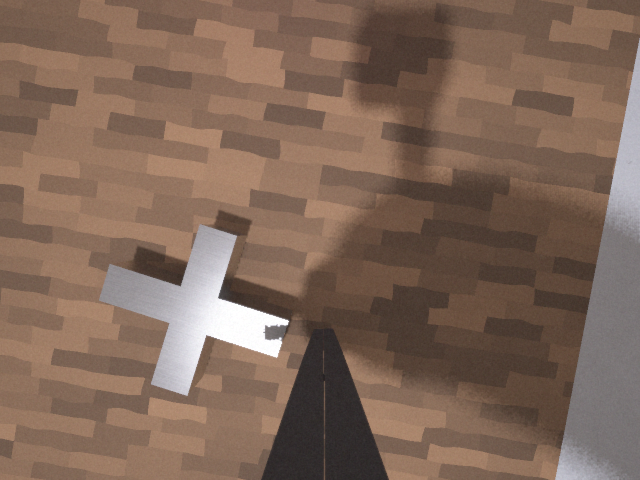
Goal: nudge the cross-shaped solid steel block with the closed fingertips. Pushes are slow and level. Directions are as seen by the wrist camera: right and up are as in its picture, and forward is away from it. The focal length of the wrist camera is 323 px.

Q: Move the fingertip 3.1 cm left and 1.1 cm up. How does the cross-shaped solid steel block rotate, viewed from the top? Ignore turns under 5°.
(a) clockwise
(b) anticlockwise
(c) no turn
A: c
